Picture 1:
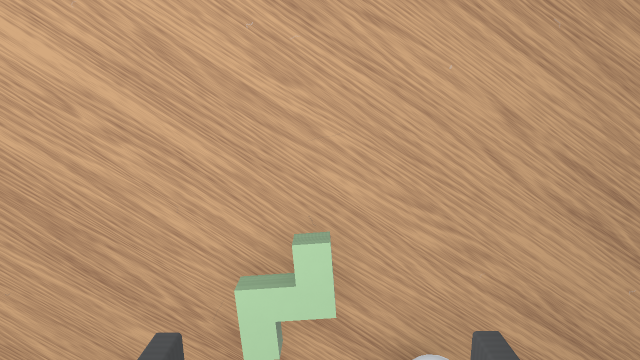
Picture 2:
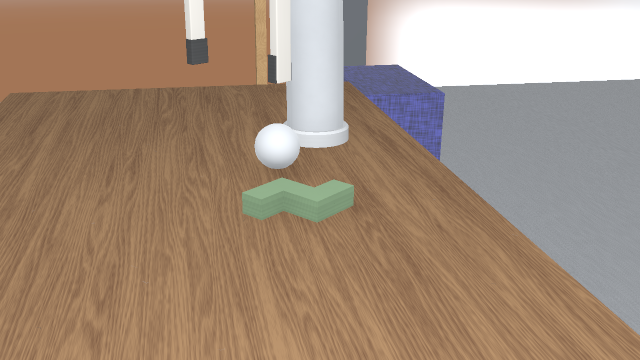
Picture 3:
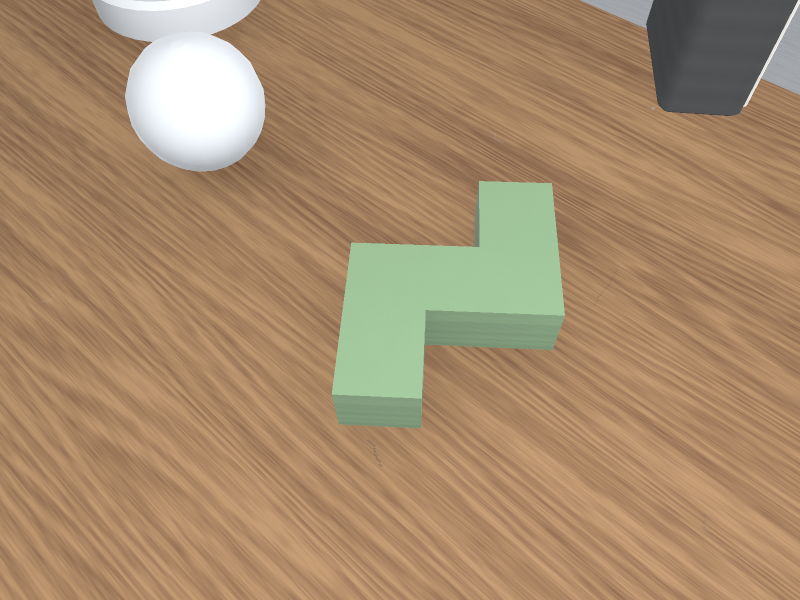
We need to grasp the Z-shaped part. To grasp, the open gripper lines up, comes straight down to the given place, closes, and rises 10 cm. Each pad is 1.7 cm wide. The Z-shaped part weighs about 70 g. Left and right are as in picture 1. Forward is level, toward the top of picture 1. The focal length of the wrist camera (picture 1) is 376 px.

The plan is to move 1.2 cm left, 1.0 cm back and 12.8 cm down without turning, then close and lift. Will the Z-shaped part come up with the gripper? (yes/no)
yes

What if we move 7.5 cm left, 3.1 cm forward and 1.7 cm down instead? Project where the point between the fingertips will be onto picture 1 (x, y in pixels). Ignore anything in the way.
(139, 255)

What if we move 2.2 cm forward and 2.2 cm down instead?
(326, 272)

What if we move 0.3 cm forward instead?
(327, 347)
